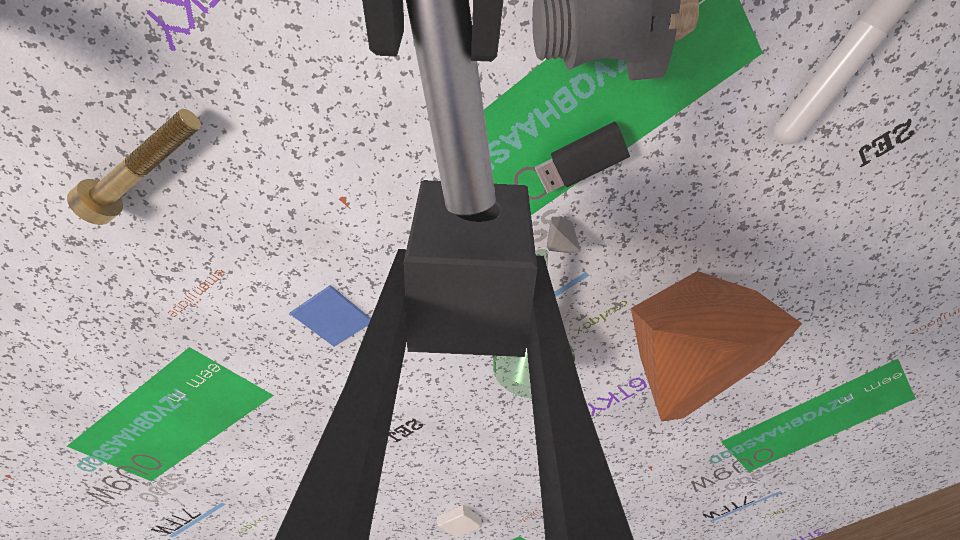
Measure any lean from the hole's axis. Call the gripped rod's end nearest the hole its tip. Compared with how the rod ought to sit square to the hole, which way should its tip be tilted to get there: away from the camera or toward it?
Away from the camera

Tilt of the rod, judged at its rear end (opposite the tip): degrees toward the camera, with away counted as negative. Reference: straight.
-3°

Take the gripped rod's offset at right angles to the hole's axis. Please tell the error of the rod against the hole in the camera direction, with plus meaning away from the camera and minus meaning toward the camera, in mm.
-14.9 mm

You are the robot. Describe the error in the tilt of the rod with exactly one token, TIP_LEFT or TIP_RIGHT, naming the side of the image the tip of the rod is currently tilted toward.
TIP_RIGHT

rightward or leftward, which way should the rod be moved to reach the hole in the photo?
rightward

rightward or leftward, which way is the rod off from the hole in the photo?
leftward

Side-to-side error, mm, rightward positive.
-1.7 mm
